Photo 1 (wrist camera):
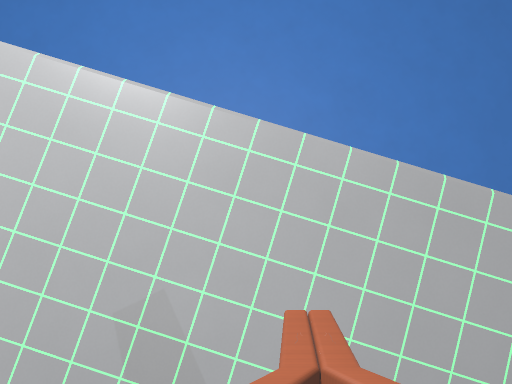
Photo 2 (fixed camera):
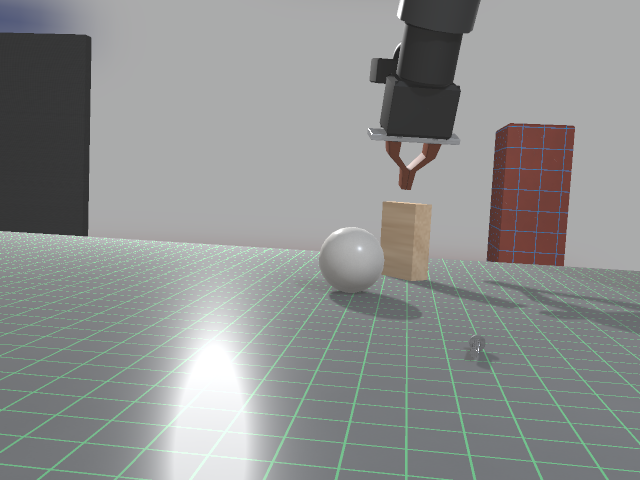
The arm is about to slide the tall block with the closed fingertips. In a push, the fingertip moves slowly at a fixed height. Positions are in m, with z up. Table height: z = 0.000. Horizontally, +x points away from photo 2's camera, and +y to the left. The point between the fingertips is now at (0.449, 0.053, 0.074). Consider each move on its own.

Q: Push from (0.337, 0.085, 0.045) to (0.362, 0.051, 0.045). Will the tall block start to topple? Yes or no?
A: Yes

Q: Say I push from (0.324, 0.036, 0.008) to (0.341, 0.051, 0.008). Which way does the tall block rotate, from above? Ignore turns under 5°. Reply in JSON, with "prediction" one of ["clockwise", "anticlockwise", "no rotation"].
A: {"prediction": "no rotation"}

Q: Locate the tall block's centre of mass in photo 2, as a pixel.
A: (404, 240)

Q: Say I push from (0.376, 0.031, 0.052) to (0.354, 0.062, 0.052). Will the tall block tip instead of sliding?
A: Yes

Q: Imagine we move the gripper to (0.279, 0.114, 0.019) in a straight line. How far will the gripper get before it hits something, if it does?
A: About 0.073 m

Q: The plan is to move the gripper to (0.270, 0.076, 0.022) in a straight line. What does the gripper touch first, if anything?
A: The tall block

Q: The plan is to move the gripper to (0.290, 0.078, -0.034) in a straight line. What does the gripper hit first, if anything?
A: The tall block

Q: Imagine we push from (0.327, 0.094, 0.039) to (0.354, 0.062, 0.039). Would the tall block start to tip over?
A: Yes.
